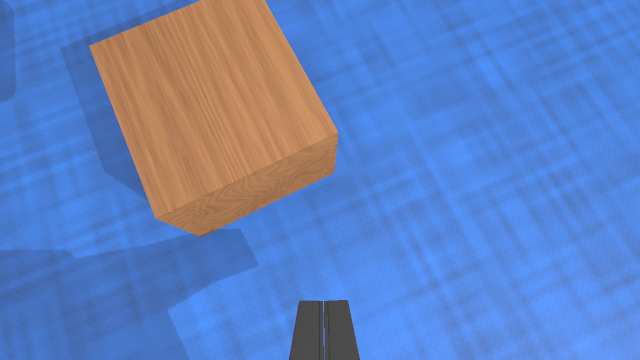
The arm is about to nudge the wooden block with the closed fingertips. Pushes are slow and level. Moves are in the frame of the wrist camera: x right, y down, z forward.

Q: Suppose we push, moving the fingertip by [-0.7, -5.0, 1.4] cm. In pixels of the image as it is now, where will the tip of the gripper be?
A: [299, 134]

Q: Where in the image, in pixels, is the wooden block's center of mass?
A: [225, 116]

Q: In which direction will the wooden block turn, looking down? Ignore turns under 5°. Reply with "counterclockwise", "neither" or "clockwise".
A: counterclockwise

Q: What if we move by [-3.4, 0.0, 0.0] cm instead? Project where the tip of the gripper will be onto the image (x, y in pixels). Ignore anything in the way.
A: [197, 316]

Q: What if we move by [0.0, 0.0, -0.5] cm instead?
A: [323, 323]

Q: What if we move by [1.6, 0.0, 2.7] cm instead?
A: [368, 287]

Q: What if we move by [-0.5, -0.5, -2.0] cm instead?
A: [300, 328]
